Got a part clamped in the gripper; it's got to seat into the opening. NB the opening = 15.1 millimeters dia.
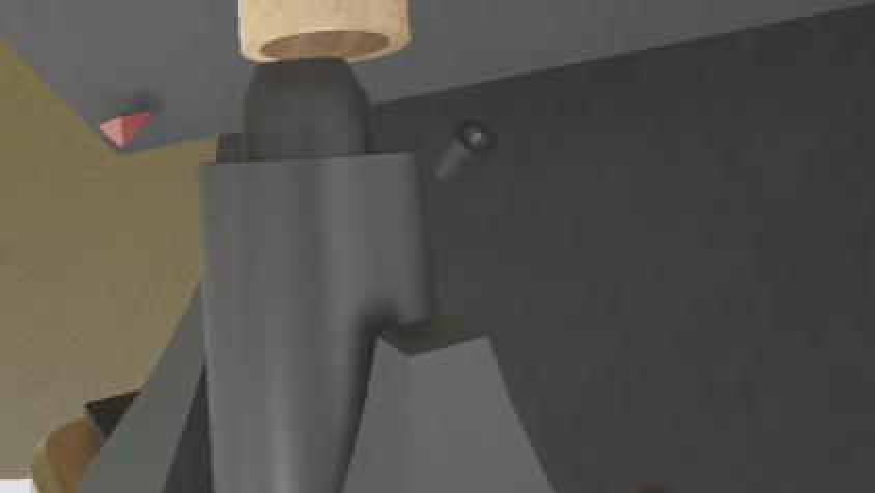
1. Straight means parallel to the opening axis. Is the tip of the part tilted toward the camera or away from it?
toward

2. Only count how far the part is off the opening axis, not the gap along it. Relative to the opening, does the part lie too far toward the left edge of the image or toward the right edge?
It lies too far toward the left edge.

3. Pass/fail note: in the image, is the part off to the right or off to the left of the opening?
Off to the left

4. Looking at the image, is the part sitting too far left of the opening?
Yes
